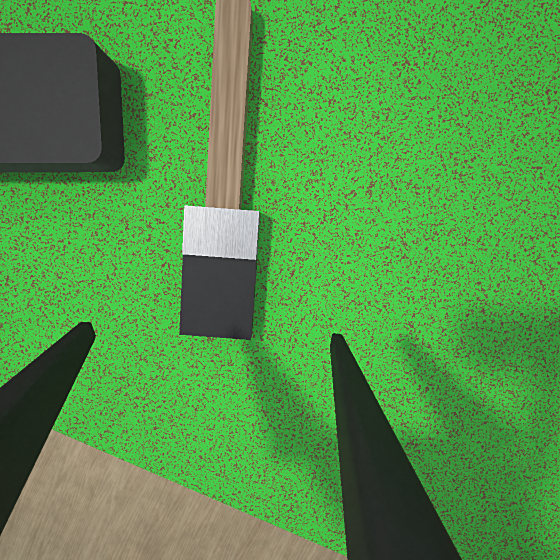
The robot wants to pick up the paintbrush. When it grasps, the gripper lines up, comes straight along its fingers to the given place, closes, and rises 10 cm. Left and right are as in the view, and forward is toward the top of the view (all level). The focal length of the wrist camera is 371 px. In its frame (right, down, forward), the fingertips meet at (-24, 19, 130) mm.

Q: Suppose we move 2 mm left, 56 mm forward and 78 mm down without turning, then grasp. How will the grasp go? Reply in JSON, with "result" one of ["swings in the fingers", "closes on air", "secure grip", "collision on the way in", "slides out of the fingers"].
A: {"result": "secure grip"}

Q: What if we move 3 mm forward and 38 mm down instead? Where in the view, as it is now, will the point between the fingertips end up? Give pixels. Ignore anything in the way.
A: (227, 305)

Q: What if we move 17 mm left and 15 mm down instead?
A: (174, 324)

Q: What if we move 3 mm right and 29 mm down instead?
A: (232, 316)

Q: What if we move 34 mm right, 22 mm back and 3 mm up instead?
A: (309, 397)

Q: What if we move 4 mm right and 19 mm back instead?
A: (224, 386)

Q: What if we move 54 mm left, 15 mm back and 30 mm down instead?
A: (101, 350)

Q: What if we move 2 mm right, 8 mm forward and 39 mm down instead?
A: (232, 295)
